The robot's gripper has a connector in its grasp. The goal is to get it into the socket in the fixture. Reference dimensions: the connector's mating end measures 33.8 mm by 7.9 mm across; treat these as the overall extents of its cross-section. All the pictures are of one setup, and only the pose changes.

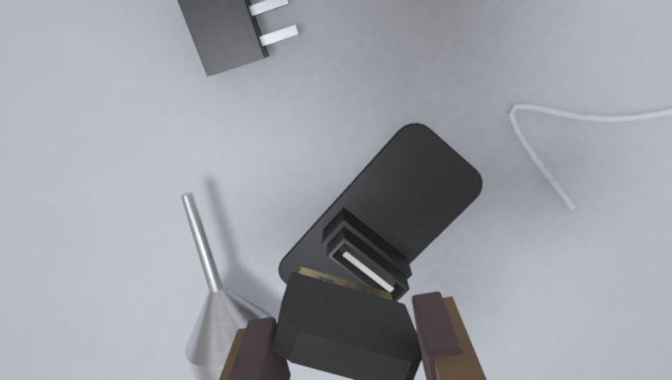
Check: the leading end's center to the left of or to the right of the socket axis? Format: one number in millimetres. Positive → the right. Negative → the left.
-10
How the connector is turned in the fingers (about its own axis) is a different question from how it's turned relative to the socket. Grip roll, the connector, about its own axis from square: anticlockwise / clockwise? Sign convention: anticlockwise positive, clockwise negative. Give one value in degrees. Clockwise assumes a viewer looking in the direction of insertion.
-29
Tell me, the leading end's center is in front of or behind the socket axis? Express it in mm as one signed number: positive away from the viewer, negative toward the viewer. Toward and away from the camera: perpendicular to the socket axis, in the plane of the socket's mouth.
-9
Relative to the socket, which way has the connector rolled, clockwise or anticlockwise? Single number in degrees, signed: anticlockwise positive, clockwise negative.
22
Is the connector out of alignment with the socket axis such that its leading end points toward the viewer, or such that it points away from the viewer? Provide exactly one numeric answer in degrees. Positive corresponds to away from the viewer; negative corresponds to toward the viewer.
7
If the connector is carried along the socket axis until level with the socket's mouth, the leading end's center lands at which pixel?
(343, 255)
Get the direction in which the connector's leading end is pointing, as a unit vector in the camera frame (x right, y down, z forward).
[-0.03, -0.20, 0.98]

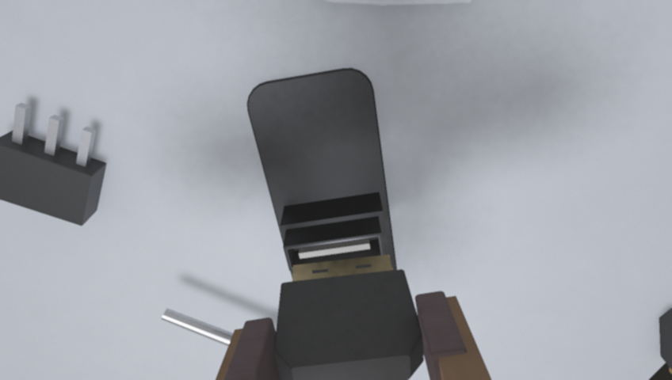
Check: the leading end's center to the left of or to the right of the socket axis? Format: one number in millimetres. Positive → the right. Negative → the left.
3
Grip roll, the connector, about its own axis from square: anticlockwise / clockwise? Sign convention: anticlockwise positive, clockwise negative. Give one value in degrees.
-5
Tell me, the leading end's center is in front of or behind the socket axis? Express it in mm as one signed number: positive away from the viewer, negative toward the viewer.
0
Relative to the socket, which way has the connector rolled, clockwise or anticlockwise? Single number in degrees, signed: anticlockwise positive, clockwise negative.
-4
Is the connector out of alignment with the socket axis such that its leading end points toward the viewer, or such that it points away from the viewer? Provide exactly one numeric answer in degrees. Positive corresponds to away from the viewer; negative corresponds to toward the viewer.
0
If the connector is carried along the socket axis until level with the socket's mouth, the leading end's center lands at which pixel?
(341, 251)
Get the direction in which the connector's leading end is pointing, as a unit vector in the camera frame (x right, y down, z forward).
[-0.04, -0.45, 0.89]

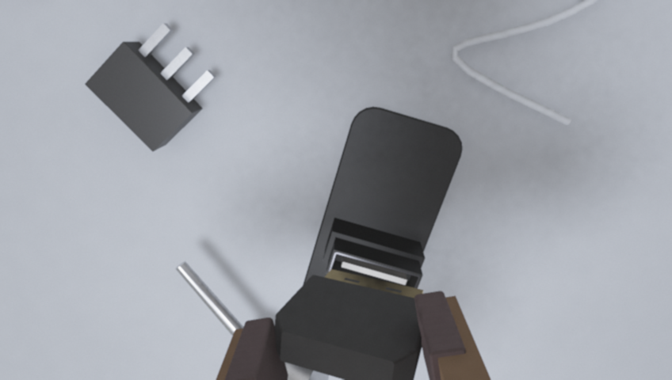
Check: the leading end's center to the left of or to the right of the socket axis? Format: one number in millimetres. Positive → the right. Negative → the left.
0
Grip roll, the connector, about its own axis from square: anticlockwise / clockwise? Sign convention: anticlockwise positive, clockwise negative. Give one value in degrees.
-17
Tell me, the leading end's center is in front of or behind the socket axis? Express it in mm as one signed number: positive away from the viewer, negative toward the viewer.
-5
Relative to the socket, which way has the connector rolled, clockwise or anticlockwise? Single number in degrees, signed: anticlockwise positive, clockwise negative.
12
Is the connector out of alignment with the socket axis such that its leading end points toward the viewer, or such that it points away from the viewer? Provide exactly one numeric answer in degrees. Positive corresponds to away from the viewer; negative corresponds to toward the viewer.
6
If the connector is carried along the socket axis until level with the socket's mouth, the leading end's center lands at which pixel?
(373, 263)
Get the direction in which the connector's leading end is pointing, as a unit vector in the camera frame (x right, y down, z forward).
[0.31, -0.21, 0.93]

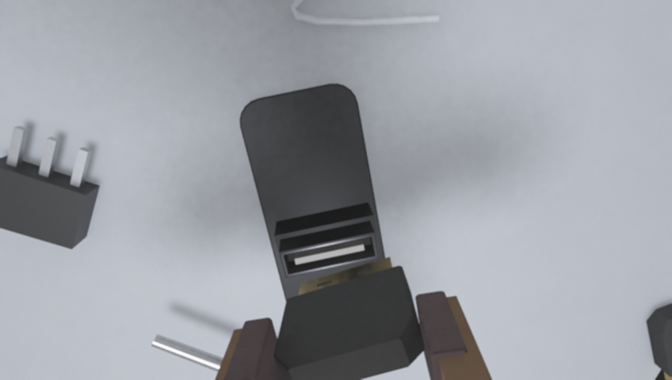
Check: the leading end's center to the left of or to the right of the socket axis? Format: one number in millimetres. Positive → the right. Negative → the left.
5
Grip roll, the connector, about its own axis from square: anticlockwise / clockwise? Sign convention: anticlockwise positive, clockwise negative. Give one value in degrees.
8
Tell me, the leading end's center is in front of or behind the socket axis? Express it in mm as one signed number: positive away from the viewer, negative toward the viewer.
4
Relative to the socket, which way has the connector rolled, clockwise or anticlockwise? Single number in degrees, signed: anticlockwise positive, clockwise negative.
8
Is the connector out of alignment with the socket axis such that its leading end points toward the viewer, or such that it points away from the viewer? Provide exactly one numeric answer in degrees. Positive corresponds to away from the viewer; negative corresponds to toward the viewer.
-1
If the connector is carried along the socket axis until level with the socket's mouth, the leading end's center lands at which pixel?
(344, 263)
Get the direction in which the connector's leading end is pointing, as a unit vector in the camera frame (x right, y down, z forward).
[0.02, -0.32, 0.95]

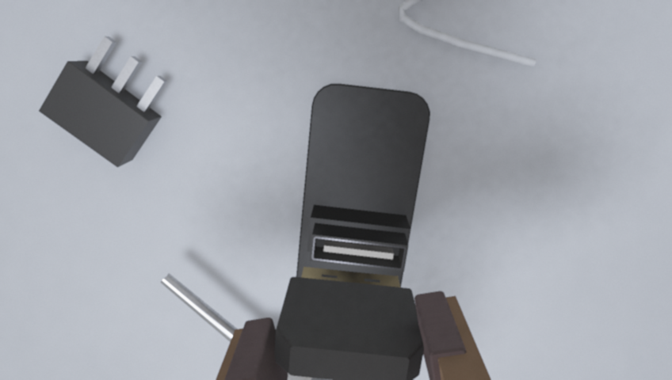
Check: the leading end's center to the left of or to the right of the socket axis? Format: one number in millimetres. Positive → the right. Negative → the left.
-3
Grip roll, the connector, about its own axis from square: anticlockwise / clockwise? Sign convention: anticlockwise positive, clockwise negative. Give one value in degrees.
-16
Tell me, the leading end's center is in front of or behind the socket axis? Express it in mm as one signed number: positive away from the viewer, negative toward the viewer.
4
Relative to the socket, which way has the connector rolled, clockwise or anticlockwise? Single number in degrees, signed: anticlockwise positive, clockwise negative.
1
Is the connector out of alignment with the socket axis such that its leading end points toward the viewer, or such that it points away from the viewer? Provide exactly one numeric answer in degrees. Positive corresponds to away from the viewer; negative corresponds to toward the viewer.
0
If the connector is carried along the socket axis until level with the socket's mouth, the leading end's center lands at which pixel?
(349, 263)
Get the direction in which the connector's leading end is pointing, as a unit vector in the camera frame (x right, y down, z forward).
[0.04, -0.30, 0.95]

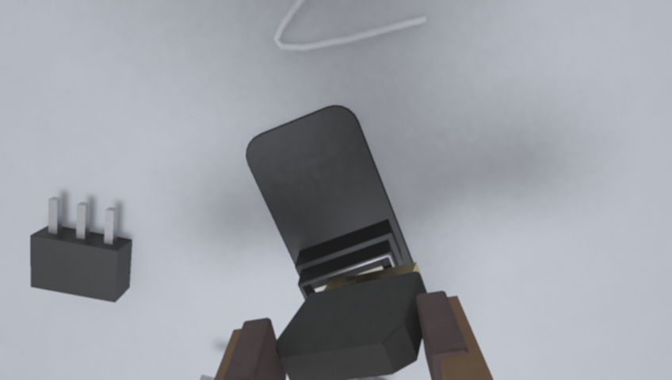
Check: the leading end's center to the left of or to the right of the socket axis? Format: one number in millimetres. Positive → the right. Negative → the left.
10
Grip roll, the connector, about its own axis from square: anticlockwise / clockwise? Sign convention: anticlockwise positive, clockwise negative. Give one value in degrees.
11
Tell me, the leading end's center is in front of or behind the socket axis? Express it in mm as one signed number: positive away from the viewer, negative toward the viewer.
-3
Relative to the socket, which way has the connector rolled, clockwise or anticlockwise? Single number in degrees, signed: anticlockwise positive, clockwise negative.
0
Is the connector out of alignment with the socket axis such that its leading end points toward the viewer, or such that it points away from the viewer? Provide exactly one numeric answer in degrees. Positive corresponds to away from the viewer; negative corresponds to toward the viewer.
-2
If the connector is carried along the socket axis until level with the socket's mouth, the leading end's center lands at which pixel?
(374, 272)
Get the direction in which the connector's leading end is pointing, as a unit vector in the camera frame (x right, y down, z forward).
[0.31, -0.31, 0.90]

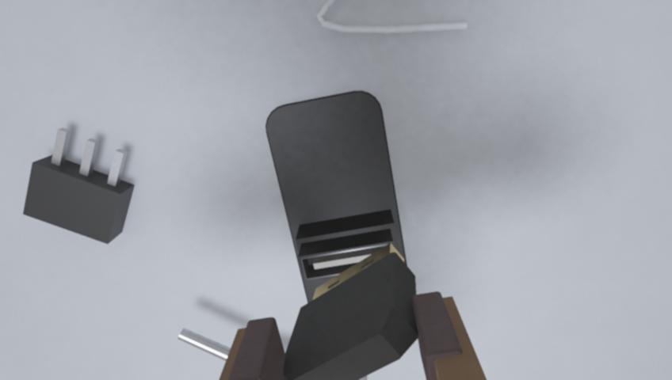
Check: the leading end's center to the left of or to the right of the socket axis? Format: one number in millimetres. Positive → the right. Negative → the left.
4
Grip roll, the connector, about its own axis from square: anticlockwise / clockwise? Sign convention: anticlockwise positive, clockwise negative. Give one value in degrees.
28
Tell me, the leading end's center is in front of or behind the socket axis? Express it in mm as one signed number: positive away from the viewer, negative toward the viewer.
-2
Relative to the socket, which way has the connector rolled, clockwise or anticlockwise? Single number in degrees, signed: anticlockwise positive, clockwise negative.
28
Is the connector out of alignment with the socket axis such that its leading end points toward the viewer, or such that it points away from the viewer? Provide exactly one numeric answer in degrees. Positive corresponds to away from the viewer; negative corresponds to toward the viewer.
-5
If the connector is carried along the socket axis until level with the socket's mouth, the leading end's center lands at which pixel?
(357, 256)
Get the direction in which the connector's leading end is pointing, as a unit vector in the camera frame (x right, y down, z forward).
[0.13, -0.39, 0.91]

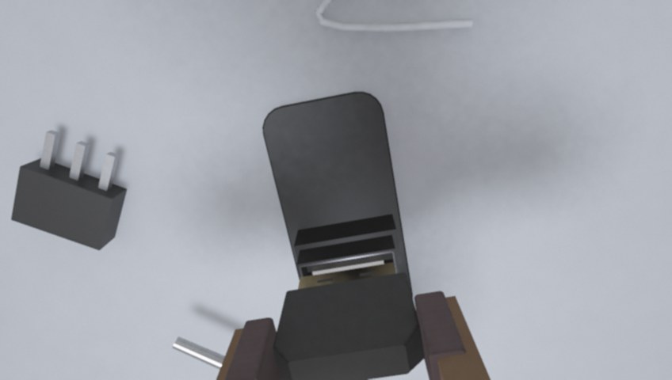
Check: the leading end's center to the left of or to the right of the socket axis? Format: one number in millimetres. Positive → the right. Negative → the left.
0
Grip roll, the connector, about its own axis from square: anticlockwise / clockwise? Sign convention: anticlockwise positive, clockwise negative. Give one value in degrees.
0
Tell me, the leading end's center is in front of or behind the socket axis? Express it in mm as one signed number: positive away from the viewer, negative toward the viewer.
0
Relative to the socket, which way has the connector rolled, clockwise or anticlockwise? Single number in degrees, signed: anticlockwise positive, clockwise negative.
0
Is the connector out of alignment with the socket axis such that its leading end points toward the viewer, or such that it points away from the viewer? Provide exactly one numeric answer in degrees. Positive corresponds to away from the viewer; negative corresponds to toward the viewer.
0
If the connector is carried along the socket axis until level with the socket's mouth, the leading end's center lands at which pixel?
(348, 270)
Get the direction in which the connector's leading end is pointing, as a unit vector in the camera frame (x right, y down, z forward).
[0.02, -0.32, 0.95]
